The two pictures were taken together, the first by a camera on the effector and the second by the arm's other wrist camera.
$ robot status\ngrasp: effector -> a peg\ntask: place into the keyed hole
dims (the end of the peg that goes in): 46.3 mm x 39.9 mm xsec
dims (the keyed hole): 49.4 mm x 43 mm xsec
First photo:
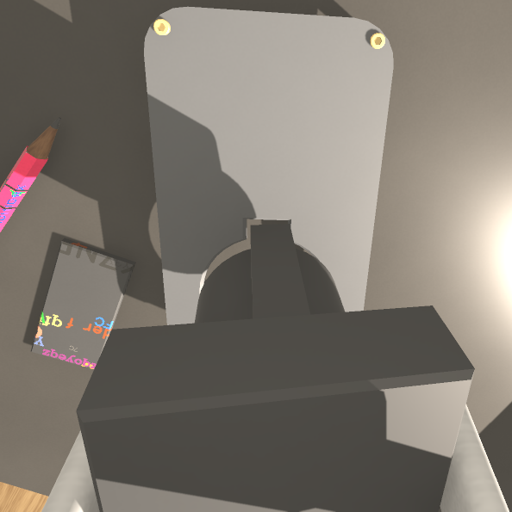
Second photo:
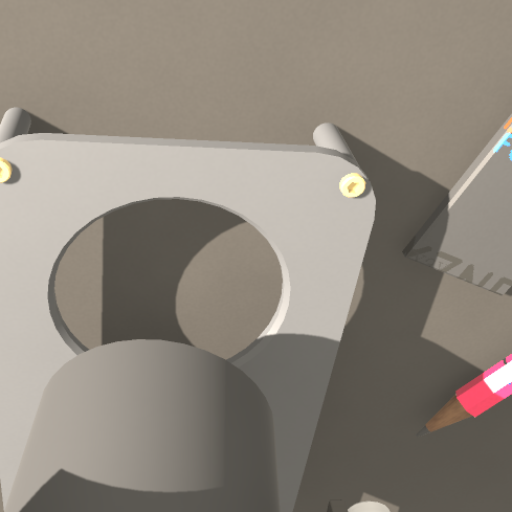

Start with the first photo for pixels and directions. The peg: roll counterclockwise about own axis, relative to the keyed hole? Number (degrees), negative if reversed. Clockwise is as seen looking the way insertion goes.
0.7
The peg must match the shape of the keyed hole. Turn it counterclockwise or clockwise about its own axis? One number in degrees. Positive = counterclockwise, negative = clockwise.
-0.7
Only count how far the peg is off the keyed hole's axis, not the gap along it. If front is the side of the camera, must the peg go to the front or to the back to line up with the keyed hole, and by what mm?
To the back, 11.1 mm.
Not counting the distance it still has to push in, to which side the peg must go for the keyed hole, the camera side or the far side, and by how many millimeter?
To the far side, 11.1 mm.
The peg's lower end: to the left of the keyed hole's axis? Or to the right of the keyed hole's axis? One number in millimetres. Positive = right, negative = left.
1.6
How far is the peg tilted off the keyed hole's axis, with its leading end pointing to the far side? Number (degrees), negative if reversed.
-0.3
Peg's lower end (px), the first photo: [269, 305]
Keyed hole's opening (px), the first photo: [265, 293]
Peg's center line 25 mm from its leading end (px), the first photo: [275, 377]
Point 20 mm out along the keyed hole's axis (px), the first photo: [261, 335]
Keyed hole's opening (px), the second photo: [169, 300]
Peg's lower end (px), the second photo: [155, 428]
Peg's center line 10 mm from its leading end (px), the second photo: [149, 478]
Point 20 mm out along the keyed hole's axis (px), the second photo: [173, 380]
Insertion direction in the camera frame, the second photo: [-0.04, -0.55, 0.83]
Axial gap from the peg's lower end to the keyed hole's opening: 20.5 mm
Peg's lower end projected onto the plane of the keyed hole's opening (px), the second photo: [154, 344]
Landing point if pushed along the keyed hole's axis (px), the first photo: [273, 266]
